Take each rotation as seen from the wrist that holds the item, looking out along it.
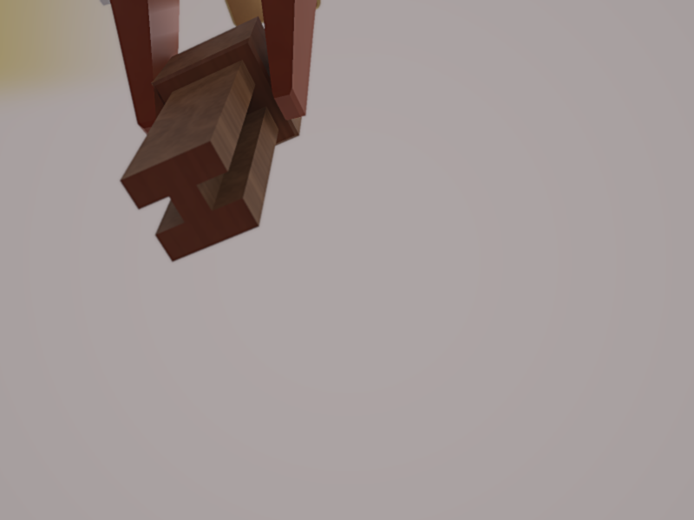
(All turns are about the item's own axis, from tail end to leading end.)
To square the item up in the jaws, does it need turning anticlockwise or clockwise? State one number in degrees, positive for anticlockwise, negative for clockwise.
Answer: 10
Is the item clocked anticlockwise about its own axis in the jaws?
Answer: no
